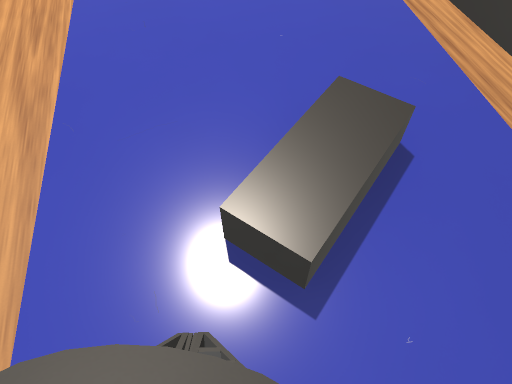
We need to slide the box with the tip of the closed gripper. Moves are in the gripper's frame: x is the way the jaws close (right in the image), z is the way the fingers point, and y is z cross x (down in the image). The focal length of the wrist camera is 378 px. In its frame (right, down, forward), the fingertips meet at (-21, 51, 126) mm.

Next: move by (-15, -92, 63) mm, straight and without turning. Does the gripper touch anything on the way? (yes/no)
no

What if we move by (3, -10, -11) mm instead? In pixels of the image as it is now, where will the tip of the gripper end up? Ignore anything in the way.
(198, 335)

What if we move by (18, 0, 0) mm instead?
(247, 341)
